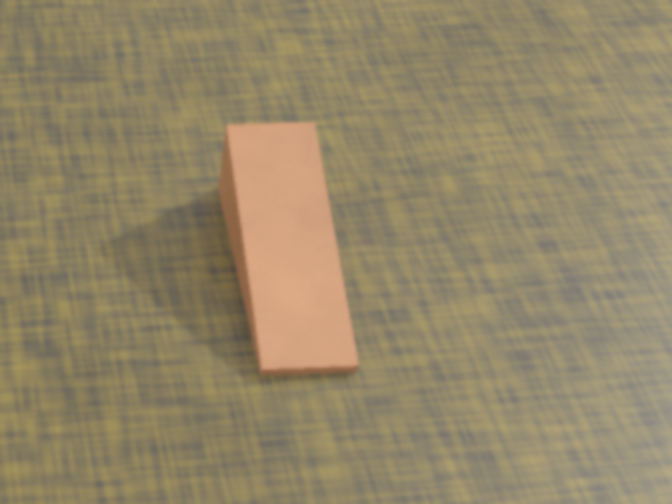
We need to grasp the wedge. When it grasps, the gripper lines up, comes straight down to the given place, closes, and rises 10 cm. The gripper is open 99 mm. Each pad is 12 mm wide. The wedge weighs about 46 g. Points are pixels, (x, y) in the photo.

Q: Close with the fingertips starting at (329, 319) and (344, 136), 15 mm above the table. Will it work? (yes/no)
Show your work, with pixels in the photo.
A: Way in: clear.
The fingers overlap it by 7 mm from their tips.
They meet a corner or a slope.
That's too steep for friction to hold.
Answer: no
